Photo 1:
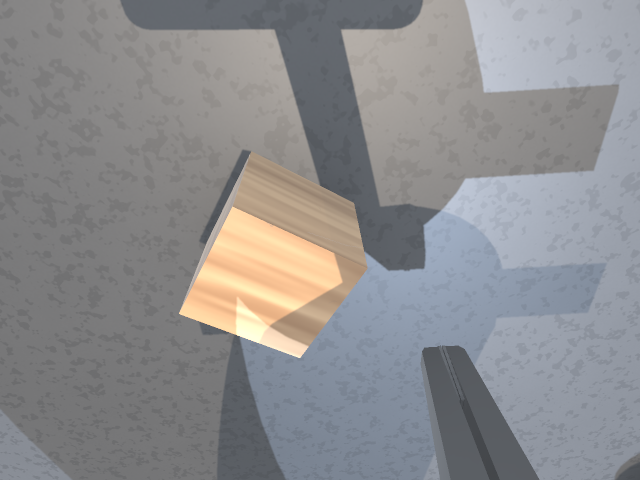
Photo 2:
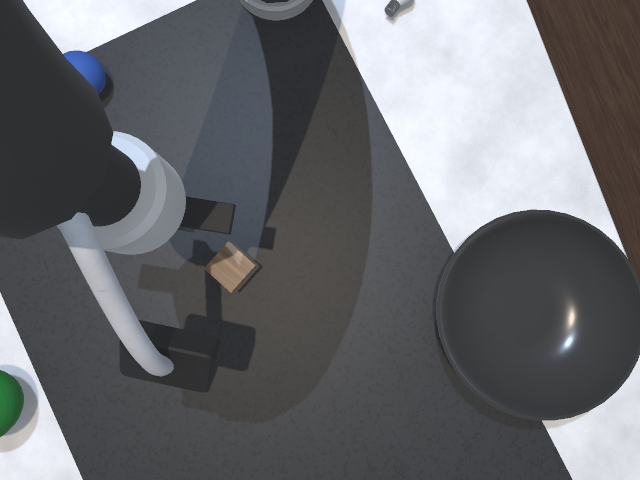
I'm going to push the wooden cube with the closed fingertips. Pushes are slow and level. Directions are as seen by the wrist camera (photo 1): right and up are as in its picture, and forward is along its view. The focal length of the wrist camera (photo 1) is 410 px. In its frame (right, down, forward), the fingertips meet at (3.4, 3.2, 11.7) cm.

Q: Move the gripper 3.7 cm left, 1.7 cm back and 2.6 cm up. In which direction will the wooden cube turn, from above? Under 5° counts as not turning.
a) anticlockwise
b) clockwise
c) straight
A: a
